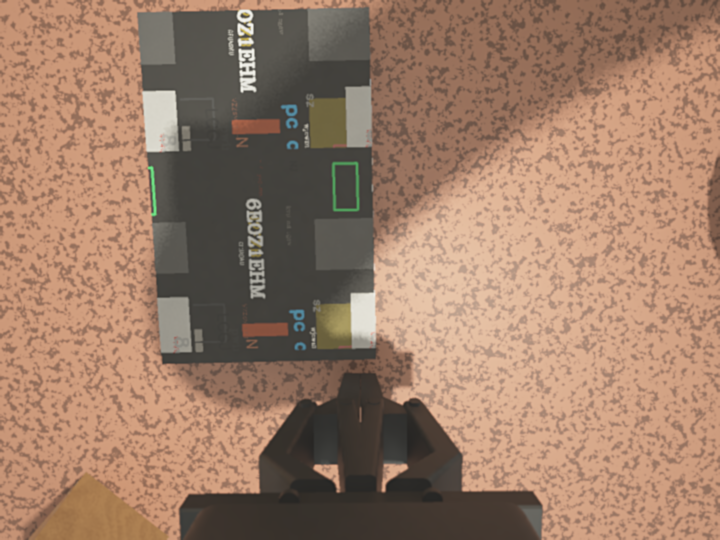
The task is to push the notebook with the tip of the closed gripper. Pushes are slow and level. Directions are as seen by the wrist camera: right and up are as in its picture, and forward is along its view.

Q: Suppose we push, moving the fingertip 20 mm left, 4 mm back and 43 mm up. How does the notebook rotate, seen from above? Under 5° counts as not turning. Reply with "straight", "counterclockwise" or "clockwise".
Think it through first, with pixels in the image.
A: The push goes from (360, 392) to (316, 302).
In the image, it goes mostly up.
The center of mass is at (265, 195).
The push's line passes through the center of mass.
Pushing up, through the center of mass, slides it with almost no turn.
Answer: straight

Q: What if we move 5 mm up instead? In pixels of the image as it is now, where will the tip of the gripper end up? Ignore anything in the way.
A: (360, 381)
